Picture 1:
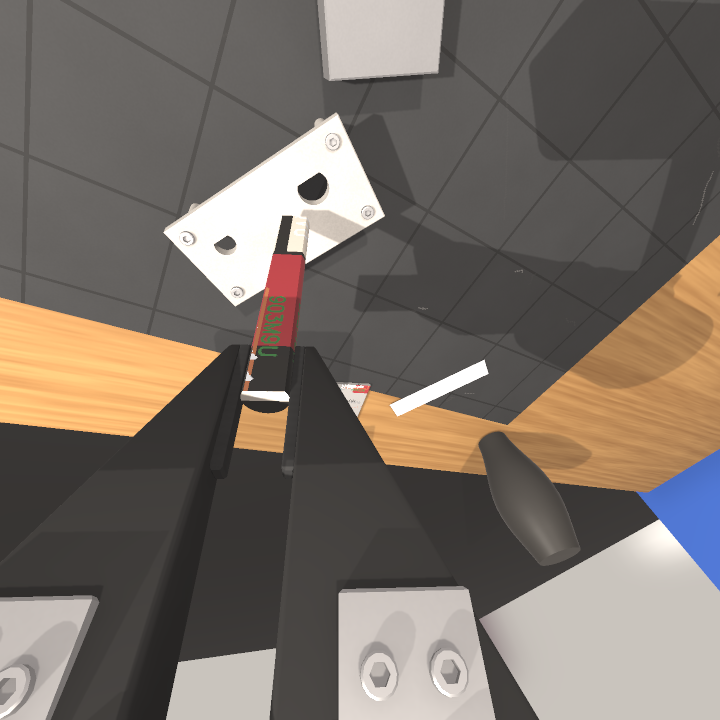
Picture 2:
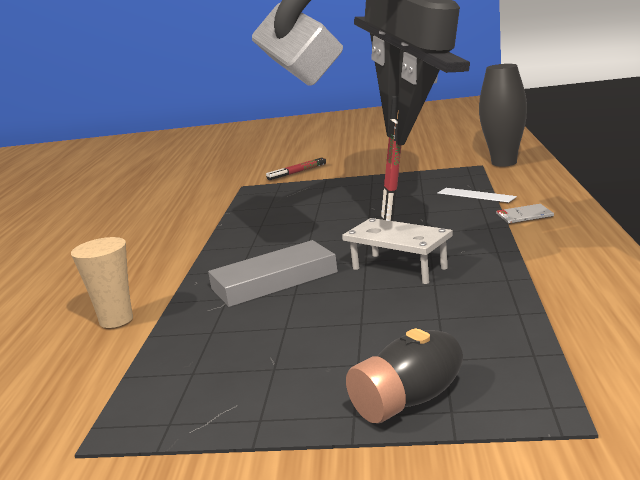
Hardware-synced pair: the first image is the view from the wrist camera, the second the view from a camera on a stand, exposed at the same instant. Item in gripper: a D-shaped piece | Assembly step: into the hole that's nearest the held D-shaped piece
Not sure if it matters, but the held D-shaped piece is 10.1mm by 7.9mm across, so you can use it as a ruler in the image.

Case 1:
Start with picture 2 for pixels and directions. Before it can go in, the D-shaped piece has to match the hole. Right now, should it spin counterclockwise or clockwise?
counterclockwise
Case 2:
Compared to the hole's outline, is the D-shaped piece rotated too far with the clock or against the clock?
with
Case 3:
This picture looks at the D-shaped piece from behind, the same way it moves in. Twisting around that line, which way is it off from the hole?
Clockwise.
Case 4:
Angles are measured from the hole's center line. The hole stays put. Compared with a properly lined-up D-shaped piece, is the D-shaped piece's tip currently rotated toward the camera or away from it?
The tip is rotated 6° away from the camera.
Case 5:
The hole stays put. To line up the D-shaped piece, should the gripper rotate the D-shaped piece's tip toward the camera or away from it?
Rotate the tip 6° toward the camera.
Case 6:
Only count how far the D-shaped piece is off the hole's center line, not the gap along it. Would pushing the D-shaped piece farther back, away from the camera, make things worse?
No
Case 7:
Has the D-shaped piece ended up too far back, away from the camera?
No
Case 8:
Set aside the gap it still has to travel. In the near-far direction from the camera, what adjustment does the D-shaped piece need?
Move it farther from the camera.
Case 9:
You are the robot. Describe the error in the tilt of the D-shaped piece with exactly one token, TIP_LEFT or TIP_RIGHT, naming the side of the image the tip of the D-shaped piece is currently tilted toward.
TIP_LEFT
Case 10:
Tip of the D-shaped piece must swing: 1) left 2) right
2
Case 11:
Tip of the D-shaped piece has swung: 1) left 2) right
1
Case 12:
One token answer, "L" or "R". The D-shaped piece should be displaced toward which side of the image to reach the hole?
L
